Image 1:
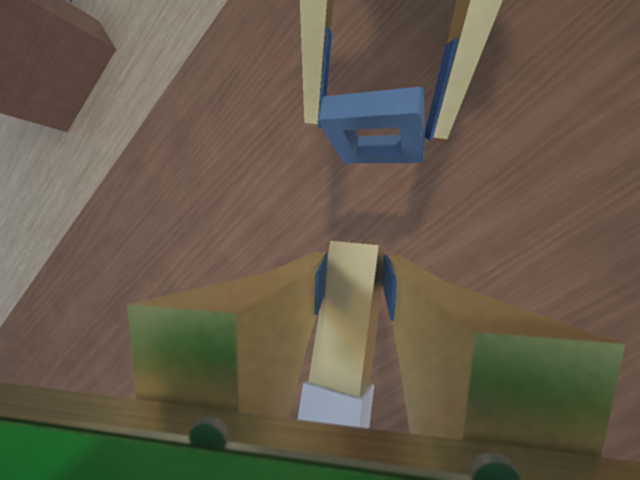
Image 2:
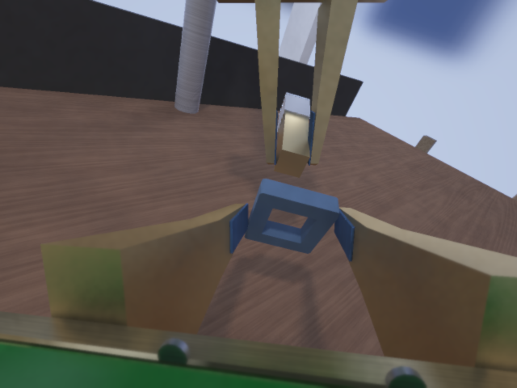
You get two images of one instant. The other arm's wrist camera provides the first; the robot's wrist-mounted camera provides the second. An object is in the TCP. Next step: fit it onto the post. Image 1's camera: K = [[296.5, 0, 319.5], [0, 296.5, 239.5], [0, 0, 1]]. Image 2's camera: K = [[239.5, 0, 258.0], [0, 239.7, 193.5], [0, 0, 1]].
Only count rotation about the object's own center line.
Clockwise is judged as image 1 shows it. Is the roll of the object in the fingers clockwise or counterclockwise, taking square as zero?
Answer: Counterclockwise
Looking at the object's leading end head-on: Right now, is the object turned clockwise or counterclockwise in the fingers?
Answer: Counterclockwise
